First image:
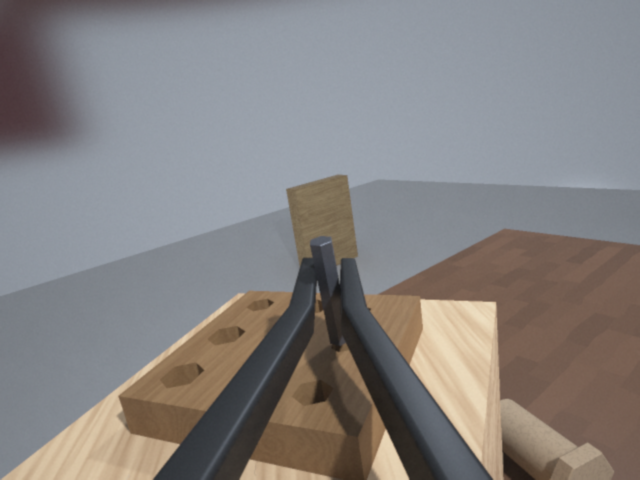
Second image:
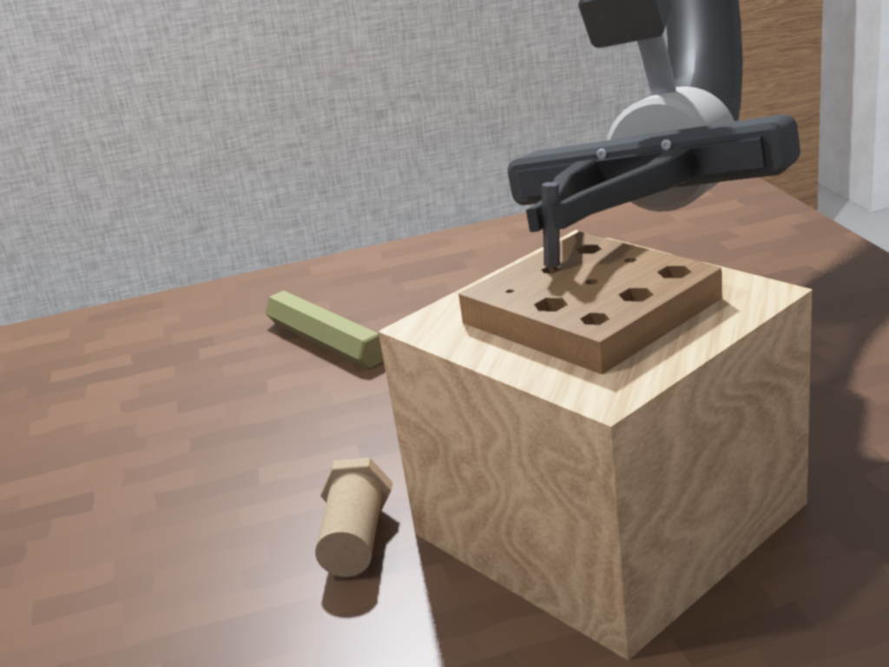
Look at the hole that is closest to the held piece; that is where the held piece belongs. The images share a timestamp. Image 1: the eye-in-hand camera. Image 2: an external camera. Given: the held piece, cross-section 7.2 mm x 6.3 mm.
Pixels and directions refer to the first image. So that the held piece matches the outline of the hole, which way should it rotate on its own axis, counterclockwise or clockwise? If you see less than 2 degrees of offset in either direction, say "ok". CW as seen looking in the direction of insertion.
Clockwise
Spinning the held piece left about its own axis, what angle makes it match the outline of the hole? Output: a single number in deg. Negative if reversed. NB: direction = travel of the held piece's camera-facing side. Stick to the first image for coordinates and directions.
+21
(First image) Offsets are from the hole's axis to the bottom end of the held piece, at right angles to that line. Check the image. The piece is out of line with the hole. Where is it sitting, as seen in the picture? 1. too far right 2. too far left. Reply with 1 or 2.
2
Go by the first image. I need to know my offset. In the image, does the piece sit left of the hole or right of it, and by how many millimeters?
Left of it, 0.9 mm
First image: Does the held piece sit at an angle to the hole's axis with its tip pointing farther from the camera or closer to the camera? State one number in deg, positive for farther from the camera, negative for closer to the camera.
+6
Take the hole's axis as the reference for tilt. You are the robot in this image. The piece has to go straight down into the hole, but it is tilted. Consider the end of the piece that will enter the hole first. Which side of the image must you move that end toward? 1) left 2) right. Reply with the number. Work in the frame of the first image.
1
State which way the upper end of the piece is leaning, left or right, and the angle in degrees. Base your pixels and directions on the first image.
Left, 2 degrees
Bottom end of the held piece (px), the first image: [339, 339]
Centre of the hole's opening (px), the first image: [343, 344]
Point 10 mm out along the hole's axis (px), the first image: [339, 317]
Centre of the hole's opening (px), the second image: [550, 269]
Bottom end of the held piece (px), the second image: [552, 265]
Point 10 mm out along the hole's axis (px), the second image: [548, 248]
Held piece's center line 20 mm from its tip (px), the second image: [551, 219]
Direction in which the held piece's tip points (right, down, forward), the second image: [0.06, 0.93, 0.37]
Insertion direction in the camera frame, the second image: [0.13, 0.88, 0.45]
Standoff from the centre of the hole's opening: 2.1 mm
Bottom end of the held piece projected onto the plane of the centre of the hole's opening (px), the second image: [552, 269]
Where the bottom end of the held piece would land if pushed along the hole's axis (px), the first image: [340, 345]
